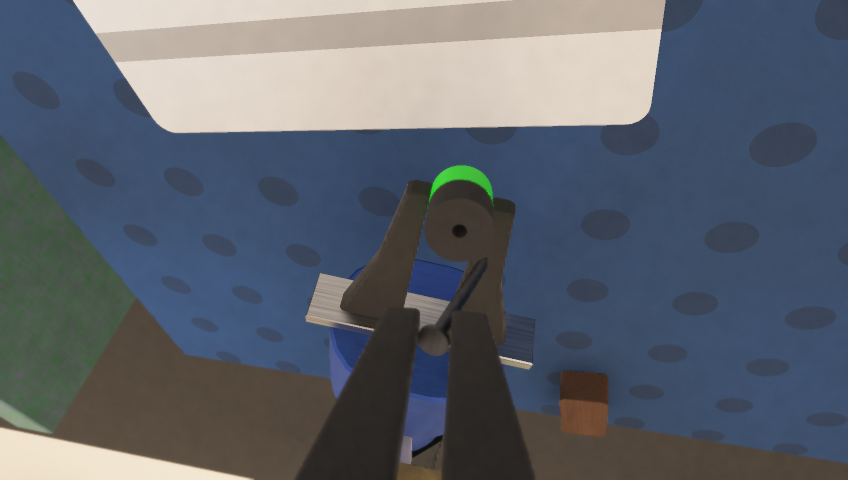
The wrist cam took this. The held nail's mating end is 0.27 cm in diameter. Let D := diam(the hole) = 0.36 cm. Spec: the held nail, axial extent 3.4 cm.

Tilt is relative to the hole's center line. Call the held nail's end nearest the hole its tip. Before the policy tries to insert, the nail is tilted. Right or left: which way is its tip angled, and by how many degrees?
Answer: Right, 17.2 degrees
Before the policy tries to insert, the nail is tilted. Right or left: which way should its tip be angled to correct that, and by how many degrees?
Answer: Left, 17.2 degrees
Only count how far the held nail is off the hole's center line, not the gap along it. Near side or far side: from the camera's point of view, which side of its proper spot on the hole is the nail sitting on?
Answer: Far side
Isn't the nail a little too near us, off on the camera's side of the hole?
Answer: No
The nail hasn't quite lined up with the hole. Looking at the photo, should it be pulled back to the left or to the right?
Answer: It should be pulled back to the left.
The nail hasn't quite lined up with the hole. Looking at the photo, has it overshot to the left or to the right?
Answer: It has overshot to the right.
